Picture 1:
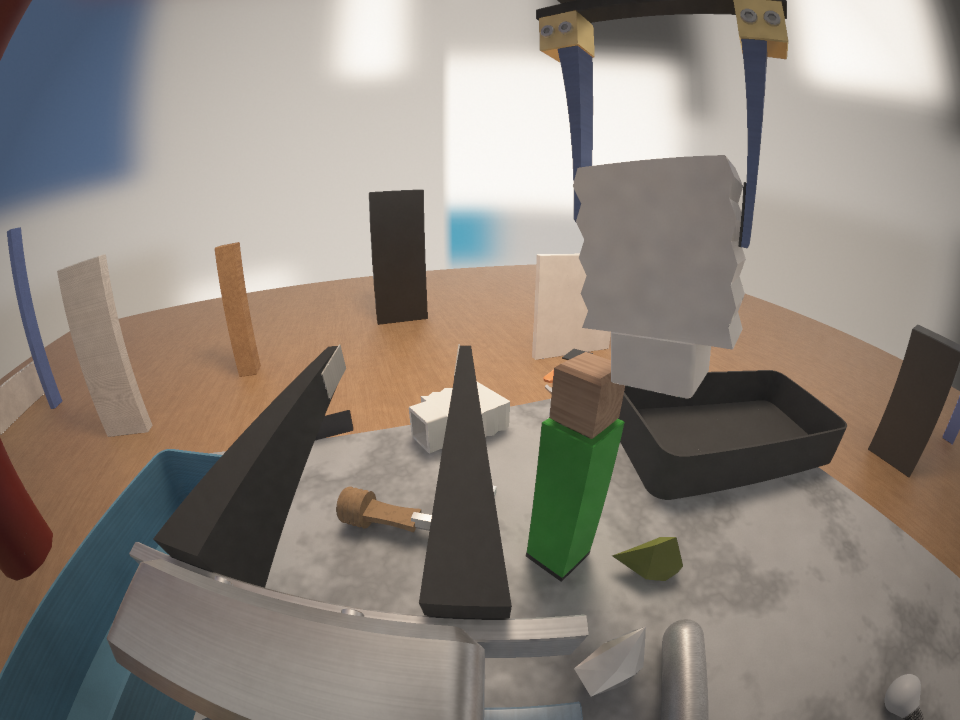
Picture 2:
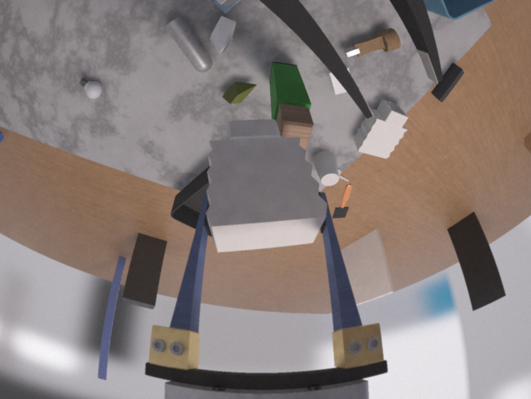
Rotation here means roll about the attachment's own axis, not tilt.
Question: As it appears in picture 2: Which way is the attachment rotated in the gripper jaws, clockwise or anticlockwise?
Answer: clockwise

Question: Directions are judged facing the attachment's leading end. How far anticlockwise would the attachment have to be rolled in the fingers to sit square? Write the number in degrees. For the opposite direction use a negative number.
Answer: -4

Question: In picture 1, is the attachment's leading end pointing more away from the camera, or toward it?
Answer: away

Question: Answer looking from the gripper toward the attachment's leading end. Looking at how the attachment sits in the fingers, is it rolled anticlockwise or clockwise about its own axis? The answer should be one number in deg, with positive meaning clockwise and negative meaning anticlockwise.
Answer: 4
